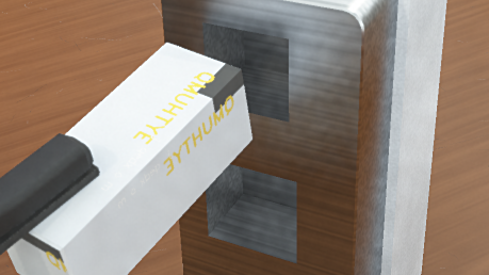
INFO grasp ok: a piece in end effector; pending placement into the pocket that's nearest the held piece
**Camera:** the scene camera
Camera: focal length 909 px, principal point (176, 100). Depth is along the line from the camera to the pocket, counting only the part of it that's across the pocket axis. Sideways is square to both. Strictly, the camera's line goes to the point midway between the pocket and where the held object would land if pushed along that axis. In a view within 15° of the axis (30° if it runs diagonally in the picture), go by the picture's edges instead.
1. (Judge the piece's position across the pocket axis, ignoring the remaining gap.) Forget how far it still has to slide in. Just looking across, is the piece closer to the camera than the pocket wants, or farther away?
farther away

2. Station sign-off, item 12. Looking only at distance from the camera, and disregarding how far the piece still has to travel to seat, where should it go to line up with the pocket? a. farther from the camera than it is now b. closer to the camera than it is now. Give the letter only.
b

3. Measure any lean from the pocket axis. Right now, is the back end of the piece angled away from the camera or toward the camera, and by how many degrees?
Away from the camera, 15.4 degrees

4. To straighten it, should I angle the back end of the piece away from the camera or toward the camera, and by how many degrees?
Toward the camera, 15.4 degrees

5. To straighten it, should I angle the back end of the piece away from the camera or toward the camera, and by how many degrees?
Toward the camera, 15.4 degrees

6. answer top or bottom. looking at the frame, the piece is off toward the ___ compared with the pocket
top
